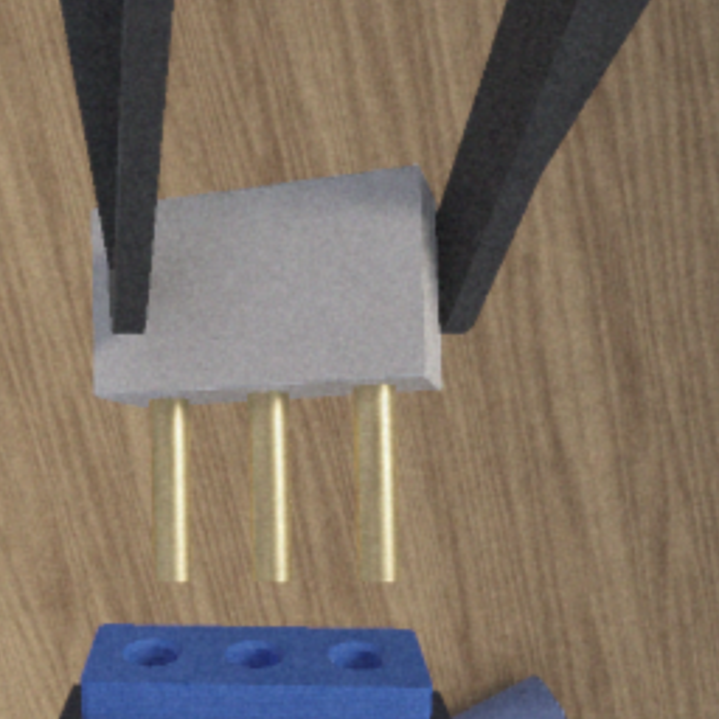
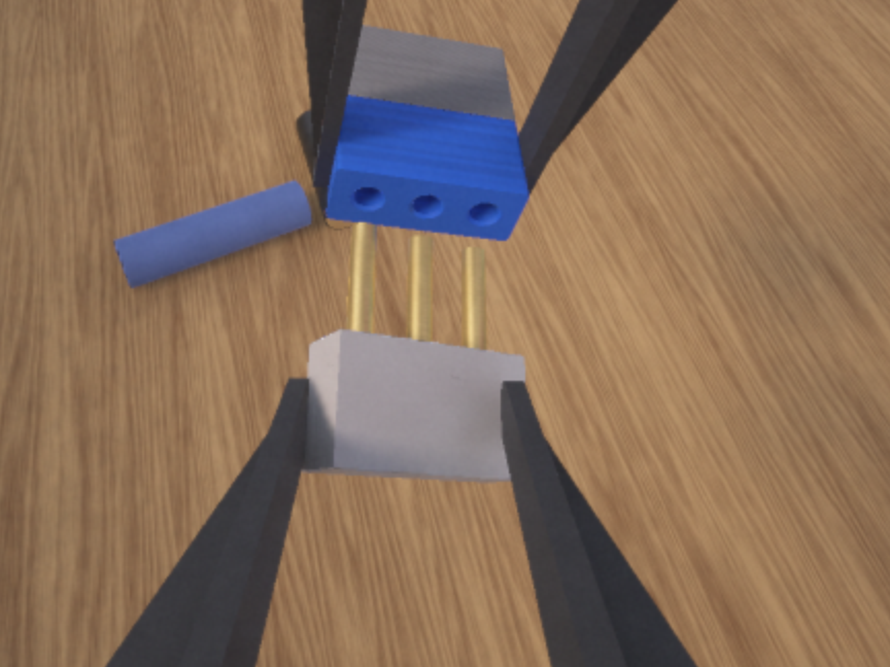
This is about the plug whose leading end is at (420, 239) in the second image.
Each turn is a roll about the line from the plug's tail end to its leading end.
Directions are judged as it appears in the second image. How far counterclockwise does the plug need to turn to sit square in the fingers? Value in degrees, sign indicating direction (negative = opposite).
29
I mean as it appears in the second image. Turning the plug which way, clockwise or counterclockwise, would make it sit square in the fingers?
counterclockwise
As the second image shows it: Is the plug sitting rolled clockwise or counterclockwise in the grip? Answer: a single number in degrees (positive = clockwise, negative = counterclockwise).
29
